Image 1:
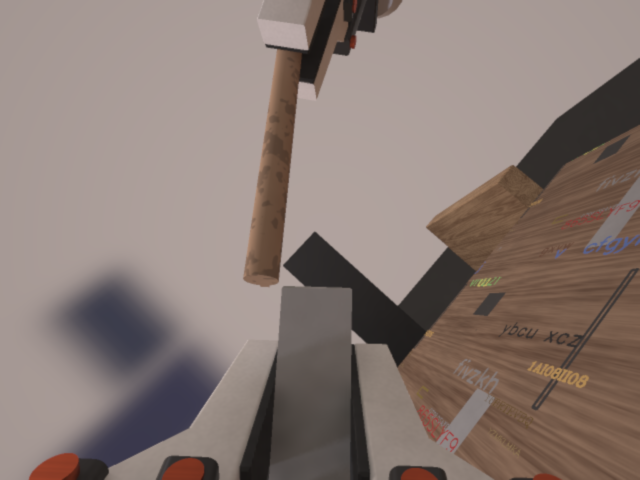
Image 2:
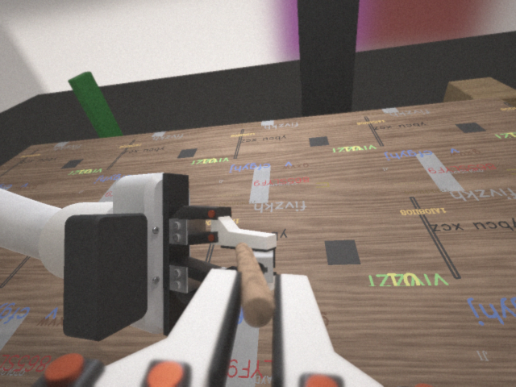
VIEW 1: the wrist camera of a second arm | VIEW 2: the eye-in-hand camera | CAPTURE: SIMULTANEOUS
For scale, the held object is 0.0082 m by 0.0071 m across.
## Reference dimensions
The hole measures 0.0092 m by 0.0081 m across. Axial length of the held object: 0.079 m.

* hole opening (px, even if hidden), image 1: (318, 291)
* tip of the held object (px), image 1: (261, 280)
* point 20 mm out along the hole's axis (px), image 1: (321, 207)
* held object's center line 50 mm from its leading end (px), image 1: (283, 98)
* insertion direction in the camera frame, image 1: [-0.03, 0.96, -0.26]
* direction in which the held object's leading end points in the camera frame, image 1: [-0.04, 0.91, -0.42]
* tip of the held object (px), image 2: (242, 249)
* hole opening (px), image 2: (257, 269)
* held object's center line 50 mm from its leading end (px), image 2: (248, 276)
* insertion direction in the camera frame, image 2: [0.04, 0.02, 1.00]
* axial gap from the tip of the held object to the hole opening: 1 mm
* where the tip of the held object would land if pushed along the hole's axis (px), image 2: (242, 248)
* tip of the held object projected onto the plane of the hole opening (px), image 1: (260, 284)
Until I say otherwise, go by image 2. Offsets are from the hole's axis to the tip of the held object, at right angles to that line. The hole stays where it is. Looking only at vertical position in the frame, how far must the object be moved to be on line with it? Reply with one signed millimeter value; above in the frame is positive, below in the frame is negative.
-11 mm
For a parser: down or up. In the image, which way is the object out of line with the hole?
up
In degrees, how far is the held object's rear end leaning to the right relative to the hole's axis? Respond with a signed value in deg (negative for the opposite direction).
9
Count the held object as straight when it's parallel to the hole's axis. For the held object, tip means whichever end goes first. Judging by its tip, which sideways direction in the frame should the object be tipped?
Right
